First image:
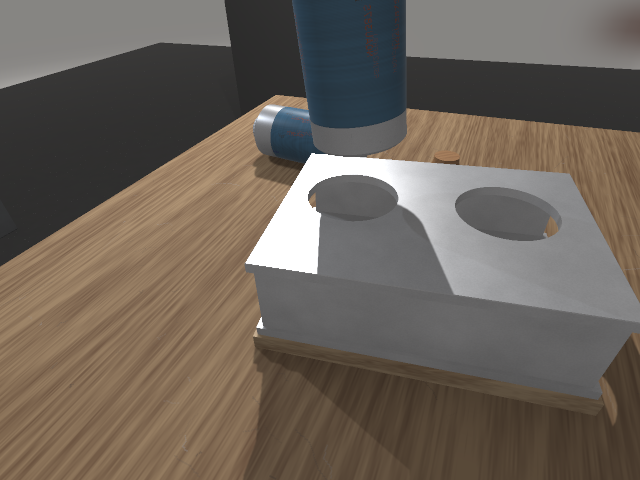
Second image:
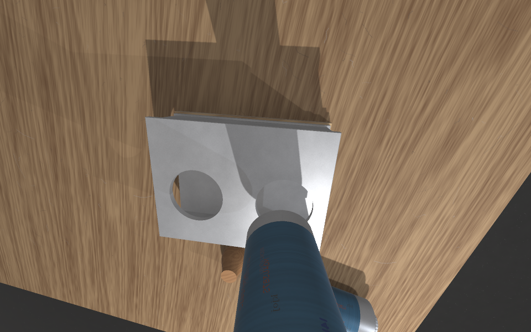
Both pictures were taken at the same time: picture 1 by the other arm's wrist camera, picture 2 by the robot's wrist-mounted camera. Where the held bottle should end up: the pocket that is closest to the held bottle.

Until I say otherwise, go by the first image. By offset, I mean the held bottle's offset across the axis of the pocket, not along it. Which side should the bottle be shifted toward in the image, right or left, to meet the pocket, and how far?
Left, 3.2 mm
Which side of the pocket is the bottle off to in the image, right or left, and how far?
Right, 3.2 mm
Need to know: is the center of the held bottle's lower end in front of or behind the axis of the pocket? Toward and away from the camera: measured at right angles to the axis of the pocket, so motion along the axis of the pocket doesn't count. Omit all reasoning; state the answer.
Behind
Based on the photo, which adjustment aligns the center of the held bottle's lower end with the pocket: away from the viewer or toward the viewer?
Toward
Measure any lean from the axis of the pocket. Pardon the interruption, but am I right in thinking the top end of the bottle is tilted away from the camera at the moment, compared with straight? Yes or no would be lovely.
Yes
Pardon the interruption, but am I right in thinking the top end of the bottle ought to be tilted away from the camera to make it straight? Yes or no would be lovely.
No
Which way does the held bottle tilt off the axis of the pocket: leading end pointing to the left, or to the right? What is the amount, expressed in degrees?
Right, 6.4°
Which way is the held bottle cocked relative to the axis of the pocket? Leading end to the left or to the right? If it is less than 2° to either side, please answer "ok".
Right
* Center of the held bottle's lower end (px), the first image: (359, 138)
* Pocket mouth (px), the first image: (352, 195)
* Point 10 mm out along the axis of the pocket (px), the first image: (352, 182)
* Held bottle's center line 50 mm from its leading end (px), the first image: (352, 52)
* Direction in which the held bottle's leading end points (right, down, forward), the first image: [0.15, 0.81, 0.56]
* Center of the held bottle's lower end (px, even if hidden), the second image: (279, 237)
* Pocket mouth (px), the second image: (283, 206)
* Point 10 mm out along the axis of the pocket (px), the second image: (283, 211)
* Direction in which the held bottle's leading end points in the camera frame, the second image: [0.00, -0.33, 0.94]
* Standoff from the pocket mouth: 34.8 mm
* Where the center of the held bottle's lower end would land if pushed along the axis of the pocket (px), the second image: (281, 215)
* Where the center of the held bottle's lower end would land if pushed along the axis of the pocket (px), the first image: (357, 187)
